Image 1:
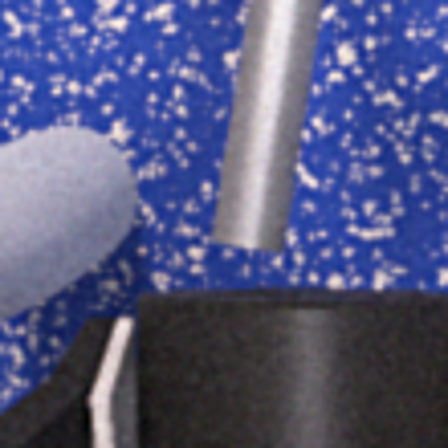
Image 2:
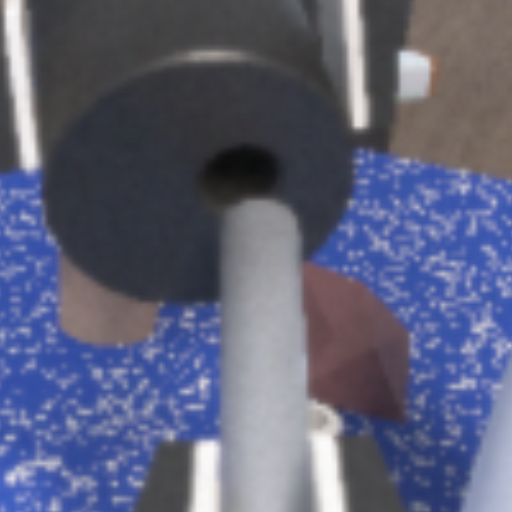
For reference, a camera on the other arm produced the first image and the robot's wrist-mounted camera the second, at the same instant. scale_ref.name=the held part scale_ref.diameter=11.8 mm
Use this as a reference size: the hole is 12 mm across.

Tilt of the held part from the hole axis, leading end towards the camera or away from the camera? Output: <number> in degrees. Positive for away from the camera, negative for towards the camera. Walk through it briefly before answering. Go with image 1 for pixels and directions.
If it were straight, the held part would be seen about 90° from end-on
It's seen about 88° from end-on
Its back end leans 90 - 88 = 2° towards the camera, so its leading end points away from the camera
Answer: 2
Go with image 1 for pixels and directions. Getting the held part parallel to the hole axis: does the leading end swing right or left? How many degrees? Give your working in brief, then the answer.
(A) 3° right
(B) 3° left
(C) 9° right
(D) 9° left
Leading end at [247, 246]
30 mm back along its center line: [277, 61]
If it were straight, that would be at [248, 59]
The difference has a component of 28.8 px right
At about 6.22 px/mm, that's 28.8 / 6.22 = 4.6 mm
Its back end leans asin(4.6 / 30) = 9° that way, so its leading end points left
Answer: C
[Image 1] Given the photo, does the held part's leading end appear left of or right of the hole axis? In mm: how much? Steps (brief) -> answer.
Leading end at [247, 246], hole at [255, 293]
Gap along the axis ≈ 7.4 mm
Pushed straight in, it lands at [247, 292]
Its miss has a component of 8.3 px left
Scale that way ≈ 6.36 px/mm
Offset = 8.3 / 6.36 = 1.3 mm
Answer: left, 1.3 mm
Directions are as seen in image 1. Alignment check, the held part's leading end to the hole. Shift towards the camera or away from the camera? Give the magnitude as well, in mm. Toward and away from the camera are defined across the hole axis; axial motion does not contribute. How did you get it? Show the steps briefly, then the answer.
Image 1: leading end at [247, 246], hole at [255, 293]
Image 2: leading end at [259, 229], hole at [241, 182]
Let g be the gap along the axis, d the offset away from image 1's camera, and s the offset to the right in image 1
s ≈ -1.3 mm
In image 1 it looks 7.5 mm out along the axis: 1.0 g + 0.04 d = 7.5
In image 2 it looks 7.6 mm out along the axis: 0.62 g + 0.78 d - 0.11 s = 7.6
Solving: g = 7.4 mm, d = 3.7 mm
Answer: towards, 3.7 mm
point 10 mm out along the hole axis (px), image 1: [255, 229]
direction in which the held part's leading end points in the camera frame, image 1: [-0.16, 0.99, -0.06]
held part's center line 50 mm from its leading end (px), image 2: [266, 472]
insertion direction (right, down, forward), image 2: [-0.18, -0.63, 0.76]
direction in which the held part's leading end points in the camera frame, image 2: [-0.02, -0.62, 0.78]
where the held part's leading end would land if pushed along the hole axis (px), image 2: [251, 200]
